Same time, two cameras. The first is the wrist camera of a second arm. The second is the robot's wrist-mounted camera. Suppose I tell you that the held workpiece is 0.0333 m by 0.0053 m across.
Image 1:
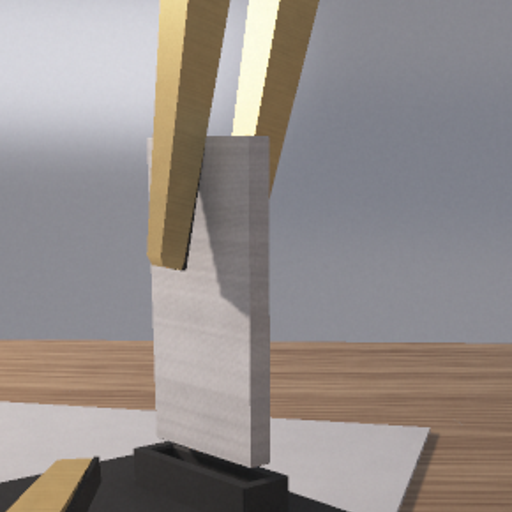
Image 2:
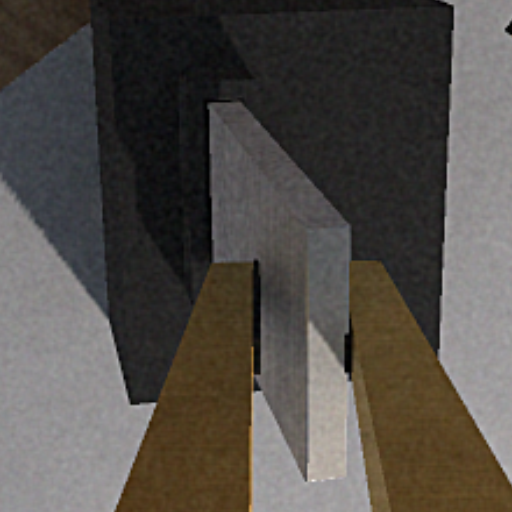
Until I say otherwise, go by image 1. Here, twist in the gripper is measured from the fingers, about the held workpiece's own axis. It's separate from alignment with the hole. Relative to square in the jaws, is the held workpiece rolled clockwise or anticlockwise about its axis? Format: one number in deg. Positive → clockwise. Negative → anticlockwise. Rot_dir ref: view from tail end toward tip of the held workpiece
0.0
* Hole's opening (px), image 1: (207, 462)
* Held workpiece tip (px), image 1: (210, 450)
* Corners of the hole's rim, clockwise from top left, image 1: (152, 448), (172, 444), (267, 476), (247, 481)
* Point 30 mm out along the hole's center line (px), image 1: (205, 326)
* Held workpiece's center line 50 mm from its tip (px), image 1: (206, 216)
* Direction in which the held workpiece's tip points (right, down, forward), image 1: [-0.01, 0.96, 0.27]
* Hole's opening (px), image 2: (225, 197)
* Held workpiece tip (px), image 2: (226, 198)
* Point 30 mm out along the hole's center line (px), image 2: (262, 256)
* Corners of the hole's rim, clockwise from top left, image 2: (206, 102), (239, 100), (243, 287), (211, 290)
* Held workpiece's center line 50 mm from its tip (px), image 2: (296, 310)
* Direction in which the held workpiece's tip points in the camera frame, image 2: [-0.24, -0.34, 0.91]
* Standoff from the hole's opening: 2.8 mm
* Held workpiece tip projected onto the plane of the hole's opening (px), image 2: (223, 193)
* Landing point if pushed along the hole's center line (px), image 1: (211, 462)

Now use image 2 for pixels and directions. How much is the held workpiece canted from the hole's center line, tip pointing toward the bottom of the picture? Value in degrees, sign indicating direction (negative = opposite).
0.0
